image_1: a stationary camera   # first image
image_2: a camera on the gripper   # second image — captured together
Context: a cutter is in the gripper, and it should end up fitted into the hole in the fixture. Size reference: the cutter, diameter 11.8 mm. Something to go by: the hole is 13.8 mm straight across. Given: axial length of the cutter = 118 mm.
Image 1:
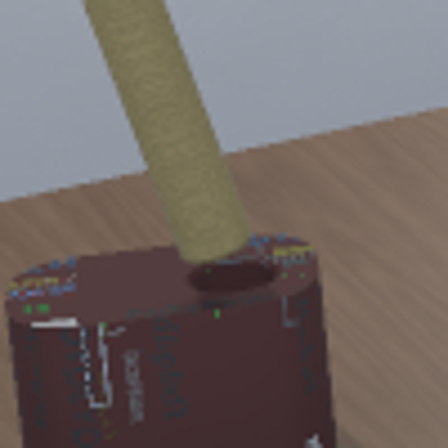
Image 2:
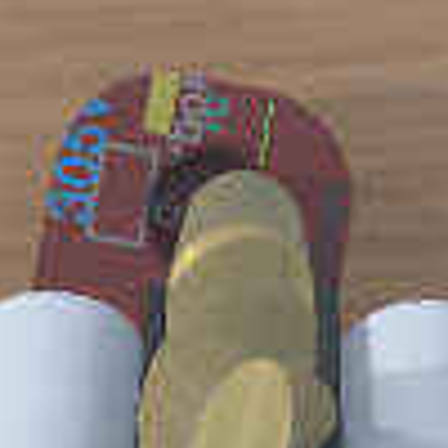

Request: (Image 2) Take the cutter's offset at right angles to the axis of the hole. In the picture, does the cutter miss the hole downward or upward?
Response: It misses downward in the picture.
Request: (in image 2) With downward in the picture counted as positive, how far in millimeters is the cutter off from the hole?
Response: +2 mm
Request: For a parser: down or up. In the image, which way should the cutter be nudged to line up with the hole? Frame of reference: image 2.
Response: up
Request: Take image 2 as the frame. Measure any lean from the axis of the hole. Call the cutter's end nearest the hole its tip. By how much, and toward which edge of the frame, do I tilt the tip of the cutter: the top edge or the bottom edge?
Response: 13° toward the bottom edge
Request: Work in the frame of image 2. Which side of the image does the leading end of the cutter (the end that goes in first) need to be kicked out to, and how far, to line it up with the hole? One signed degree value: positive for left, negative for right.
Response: 4°
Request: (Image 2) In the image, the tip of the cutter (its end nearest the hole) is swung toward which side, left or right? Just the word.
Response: right
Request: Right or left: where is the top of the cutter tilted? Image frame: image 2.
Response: left
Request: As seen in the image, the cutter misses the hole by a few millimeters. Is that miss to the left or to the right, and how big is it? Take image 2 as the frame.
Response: To the right, 2 mm
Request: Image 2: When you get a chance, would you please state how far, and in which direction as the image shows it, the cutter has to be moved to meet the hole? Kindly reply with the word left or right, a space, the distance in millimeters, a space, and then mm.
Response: left 2 mm
